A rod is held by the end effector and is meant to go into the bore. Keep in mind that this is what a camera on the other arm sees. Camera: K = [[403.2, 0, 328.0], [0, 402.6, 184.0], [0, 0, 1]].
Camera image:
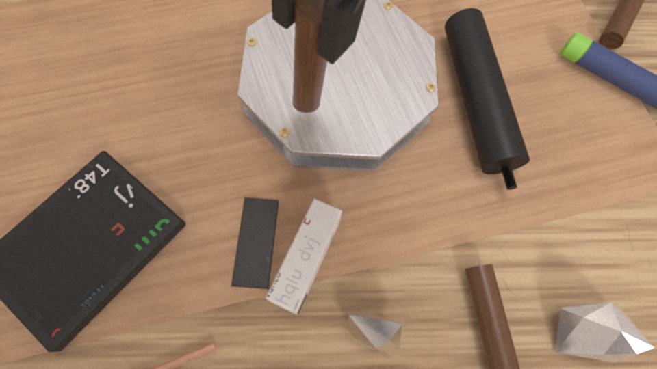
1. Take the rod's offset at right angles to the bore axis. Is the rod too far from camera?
No

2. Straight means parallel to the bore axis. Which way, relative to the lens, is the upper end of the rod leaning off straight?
Toward the lens

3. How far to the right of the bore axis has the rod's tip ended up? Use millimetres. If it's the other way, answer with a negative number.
0.1

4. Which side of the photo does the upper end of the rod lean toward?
The right.

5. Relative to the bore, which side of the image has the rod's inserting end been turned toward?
Left
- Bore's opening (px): (306, 101)
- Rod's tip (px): (306, 100)
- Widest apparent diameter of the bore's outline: 28 px
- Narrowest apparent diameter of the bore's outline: 24 px
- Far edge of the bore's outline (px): (305, 89)
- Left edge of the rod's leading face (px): (292, 100)
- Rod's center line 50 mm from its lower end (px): (312, 43)
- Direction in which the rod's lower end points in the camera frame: [-0.10, 0.25, 0.96]
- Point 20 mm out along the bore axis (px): (305, 80)
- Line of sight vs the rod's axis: 27°
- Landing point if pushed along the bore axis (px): (307, 117)
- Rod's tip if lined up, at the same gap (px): (305, 82)
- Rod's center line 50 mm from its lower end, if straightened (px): (304, 33)
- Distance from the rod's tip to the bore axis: 10.6 mm
